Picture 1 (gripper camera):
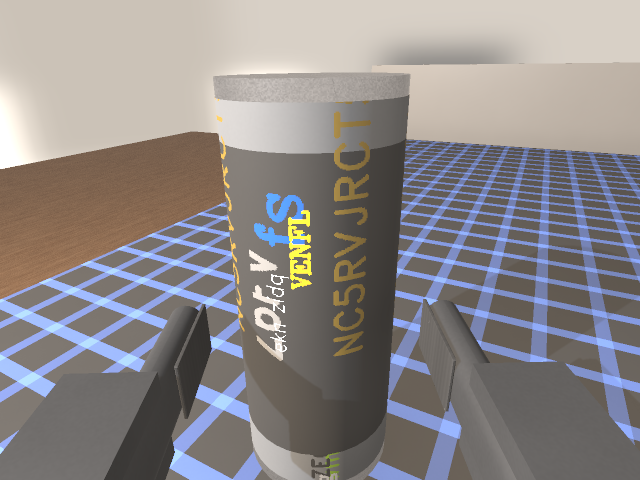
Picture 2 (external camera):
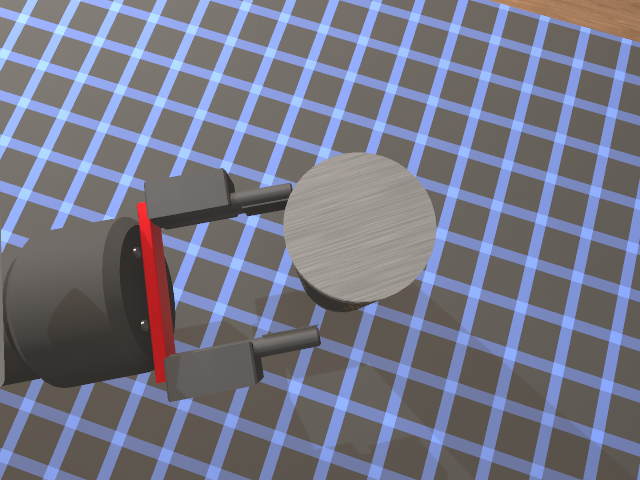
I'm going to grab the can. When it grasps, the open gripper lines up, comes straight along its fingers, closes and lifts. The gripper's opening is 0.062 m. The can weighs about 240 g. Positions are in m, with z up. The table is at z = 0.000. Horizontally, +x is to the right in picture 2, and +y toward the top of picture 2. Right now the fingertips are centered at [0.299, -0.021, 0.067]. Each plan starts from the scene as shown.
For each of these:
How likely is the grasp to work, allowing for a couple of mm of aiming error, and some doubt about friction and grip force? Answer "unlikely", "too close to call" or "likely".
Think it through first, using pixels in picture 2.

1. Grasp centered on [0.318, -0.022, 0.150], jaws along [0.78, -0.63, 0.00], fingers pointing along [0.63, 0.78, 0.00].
Open fingertips: [281, 165] and [440, 289]
Their height above the table: 0.150 m
Way in: clear.
Between the pads: nothing. They close 0.008 m to the side of it.
Answer: unlikely

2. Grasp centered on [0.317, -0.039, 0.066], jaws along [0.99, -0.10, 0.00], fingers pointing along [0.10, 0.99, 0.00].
Open fingertips: [281, 291] and [406, 304]
Their height above the table: 0.066 m
Way in: clear.
The fingers overlap it by 0.005 m from their tips.
They meet a corner or a slope.
That's too steep for friction to hold.
Answer: unlikely
